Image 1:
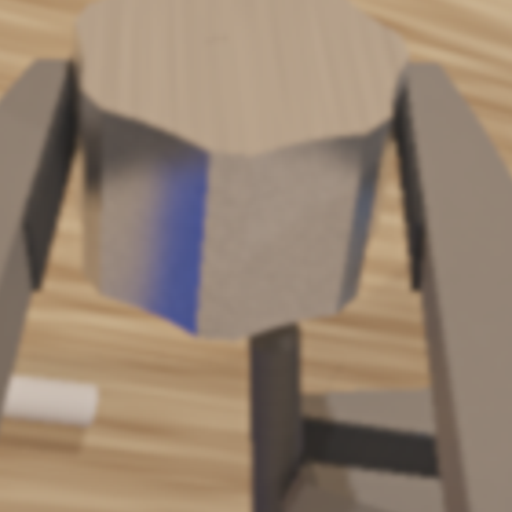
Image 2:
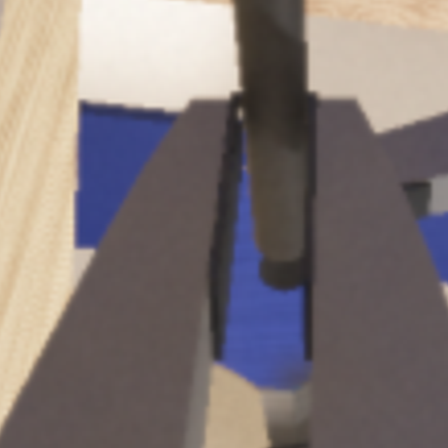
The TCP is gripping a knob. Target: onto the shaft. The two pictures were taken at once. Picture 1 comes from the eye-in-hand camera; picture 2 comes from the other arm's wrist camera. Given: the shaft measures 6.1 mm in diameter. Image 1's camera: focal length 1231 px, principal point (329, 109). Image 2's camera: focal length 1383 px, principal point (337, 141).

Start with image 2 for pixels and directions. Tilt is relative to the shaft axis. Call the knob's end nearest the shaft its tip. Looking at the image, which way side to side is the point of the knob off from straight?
Left
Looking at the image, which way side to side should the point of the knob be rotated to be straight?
Right
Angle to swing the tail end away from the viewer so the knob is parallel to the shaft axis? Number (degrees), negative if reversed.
5
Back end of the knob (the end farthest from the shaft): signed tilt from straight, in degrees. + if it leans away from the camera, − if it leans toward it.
-5°
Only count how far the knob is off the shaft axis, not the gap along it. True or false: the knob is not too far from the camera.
False
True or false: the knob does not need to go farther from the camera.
True
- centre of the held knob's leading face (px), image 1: (226, 229)
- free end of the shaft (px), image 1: (274, 326)
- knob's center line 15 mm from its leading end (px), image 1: (236, 113)
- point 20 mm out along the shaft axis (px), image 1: (274, 182)
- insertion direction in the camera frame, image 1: [-0.02, 0.83, 0.56]
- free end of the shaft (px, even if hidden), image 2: (283, 241)
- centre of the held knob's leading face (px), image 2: (286, 267)
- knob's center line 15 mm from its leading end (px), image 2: (295, 338)
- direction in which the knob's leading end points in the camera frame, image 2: [-0.05, -0.64, -0.77]
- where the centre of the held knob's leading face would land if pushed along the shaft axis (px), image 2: (281, 200)
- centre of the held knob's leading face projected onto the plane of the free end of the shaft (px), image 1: (229, 329)
